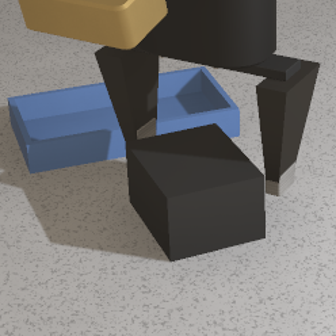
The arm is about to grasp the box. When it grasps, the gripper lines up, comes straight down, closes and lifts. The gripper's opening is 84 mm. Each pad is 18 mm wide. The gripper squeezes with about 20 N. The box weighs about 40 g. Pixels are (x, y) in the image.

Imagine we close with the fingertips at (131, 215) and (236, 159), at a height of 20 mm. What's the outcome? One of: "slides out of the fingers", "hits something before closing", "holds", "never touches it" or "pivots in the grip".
holds
